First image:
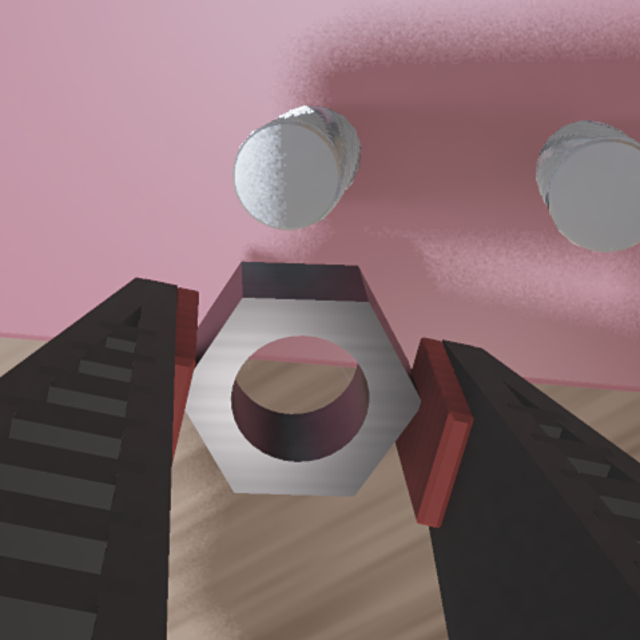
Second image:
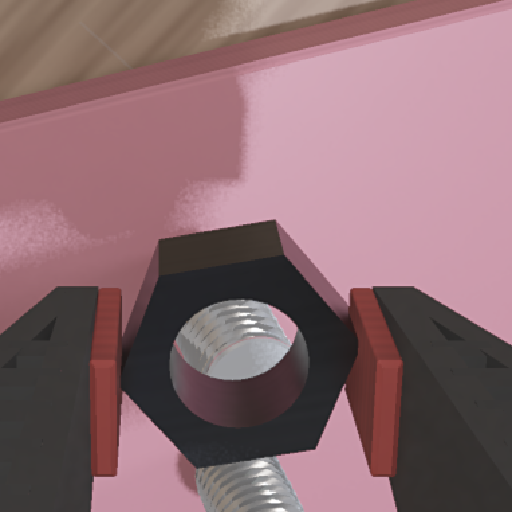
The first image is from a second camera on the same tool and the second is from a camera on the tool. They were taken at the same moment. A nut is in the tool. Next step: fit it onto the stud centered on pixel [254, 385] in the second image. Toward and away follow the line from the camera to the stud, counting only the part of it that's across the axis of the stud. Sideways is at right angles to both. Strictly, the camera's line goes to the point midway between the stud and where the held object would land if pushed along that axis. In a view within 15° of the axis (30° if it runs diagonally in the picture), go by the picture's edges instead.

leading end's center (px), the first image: [294, 355]
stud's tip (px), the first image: [286, 176]
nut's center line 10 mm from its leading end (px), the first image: [299, 399]
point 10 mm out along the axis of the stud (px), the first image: [272, 188]
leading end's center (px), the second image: [233, 321]
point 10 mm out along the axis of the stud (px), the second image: [280, 434]
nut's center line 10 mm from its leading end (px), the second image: [239, 363]
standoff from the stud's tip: 12 mm
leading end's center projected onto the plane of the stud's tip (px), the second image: [203, 267]
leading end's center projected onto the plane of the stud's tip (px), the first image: [309, 327]

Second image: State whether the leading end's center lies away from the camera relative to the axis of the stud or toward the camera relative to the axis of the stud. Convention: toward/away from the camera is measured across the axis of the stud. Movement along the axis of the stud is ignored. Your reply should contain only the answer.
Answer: toward

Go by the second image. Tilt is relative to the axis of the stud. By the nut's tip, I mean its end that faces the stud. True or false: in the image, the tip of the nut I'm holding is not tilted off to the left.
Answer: True

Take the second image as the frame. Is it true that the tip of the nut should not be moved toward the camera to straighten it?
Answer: No
